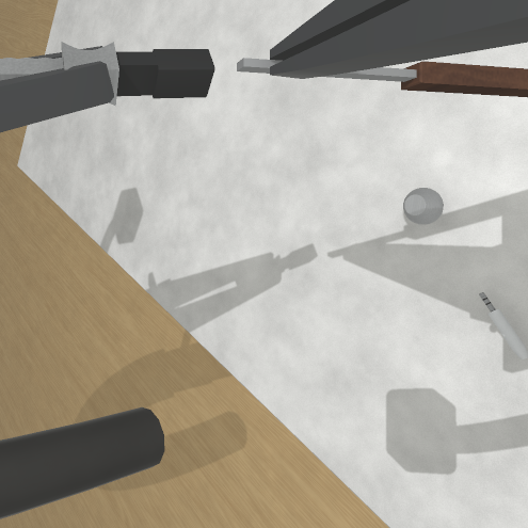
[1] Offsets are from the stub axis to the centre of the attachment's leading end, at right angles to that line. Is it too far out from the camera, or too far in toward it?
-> Too far out from the camera, 14.5 mm.
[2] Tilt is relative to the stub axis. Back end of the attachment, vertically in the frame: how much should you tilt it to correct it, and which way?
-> 4°, up
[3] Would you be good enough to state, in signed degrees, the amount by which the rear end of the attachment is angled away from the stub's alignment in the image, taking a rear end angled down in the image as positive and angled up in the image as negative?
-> +4°
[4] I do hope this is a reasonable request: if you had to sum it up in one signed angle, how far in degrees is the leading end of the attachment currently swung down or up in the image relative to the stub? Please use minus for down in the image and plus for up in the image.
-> +4°
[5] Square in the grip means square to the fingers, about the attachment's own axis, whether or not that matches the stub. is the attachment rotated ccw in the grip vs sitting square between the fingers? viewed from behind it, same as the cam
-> no
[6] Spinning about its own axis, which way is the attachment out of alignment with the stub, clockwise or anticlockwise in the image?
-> It's out anticlockwise.
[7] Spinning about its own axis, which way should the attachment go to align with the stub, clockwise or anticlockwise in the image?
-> It should go clockwise.
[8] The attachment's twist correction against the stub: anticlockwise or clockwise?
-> The twist correction is clockwise.
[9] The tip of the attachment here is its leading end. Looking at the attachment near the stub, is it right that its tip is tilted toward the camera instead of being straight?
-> No
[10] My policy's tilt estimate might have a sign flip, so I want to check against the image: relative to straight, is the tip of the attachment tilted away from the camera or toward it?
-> The tip is tilted away from the camera.
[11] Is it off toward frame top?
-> No
